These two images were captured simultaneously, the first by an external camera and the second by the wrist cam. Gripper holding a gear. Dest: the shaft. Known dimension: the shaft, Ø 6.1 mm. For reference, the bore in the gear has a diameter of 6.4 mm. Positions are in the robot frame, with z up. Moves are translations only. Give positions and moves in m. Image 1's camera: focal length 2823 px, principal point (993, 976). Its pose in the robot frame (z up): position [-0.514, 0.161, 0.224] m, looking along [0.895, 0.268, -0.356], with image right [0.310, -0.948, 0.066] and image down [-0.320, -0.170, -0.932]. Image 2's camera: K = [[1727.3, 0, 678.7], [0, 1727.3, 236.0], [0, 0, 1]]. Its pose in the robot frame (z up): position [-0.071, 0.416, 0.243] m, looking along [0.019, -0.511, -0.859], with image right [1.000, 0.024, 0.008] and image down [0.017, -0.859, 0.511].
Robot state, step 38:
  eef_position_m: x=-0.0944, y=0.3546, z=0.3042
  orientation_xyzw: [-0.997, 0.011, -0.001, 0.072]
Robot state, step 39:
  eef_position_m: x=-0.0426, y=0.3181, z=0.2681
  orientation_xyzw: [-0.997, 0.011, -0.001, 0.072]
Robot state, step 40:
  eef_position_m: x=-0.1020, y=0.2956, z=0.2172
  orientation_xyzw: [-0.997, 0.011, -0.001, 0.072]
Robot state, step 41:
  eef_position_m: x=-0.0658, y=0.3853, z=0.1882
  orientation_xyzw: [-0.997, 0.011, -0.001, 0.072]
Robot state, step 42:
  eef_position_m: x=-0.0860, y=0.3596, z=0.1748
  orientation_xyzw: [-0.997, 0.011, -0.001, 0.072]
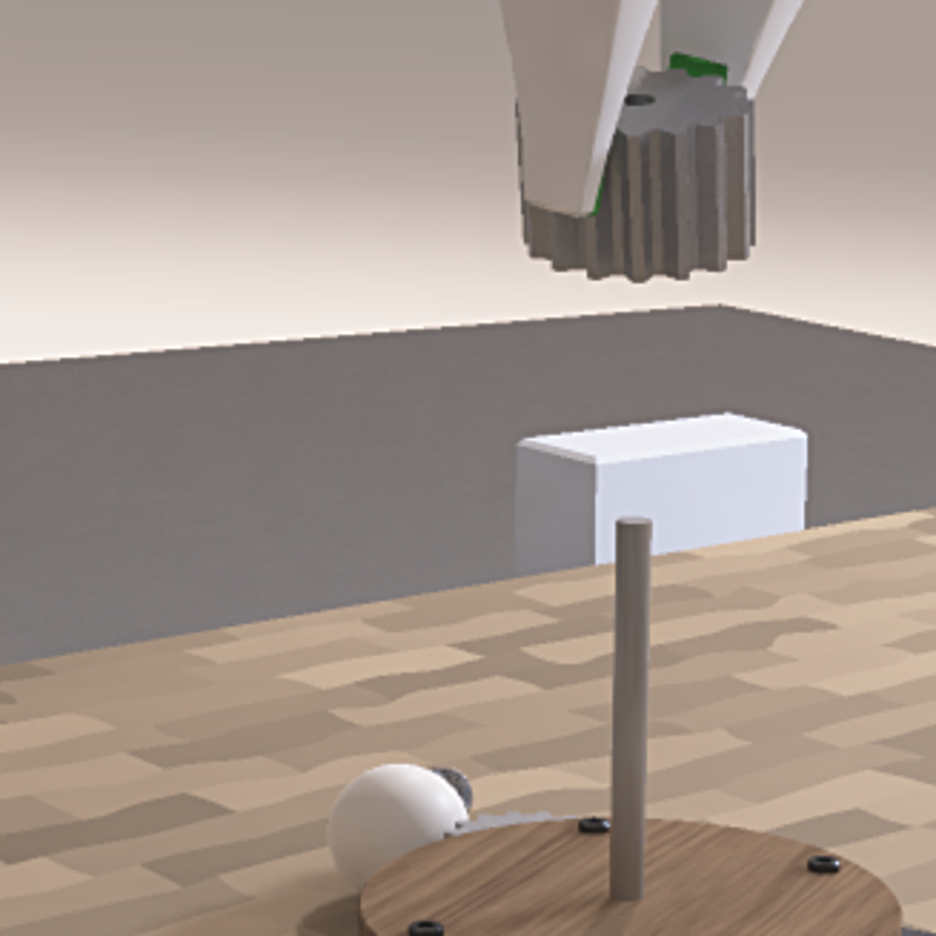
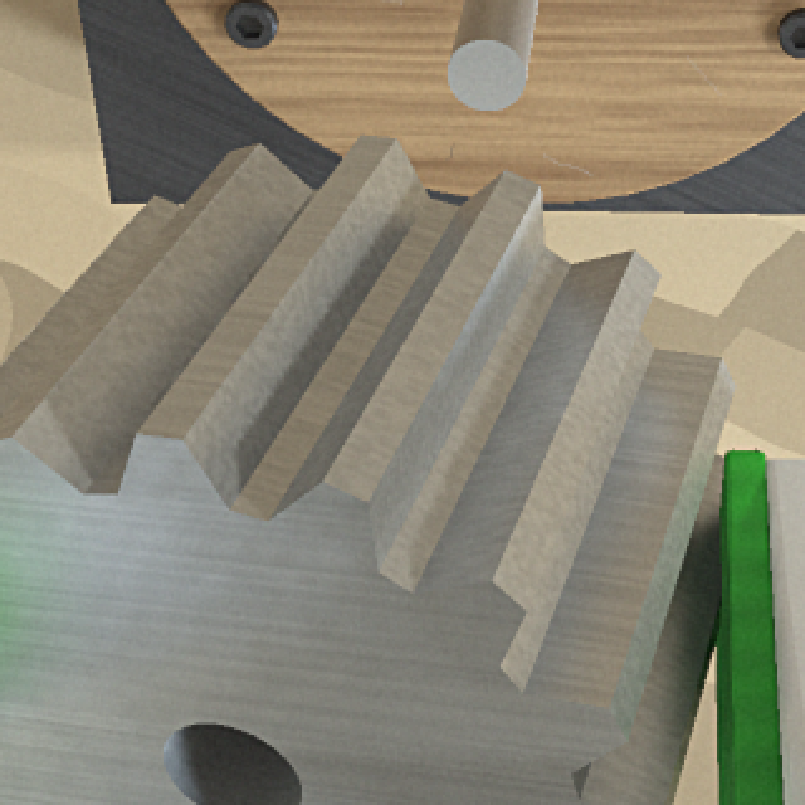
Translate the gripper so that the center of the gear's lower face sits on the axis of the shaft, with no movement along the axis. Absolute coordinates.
x=-0.0860, y=0.3596, z=0.1748

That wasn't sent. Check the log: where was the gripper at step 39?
x=-0.0426, y=0.3181, z=0.2681

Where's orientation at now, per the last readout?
[-0.997, 0.011, -0.001, 0.072]
